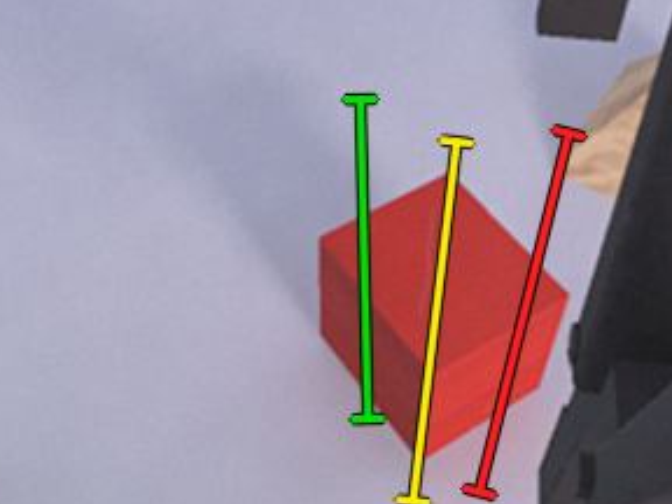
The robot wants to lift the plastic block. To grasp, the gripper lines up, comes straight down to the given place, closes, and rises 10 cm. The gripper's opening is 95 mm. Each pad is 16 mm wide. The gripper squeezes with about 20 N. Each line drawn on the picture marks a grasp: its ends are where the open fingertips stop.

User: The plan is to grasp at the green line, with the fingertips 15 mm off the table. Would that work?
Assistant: No
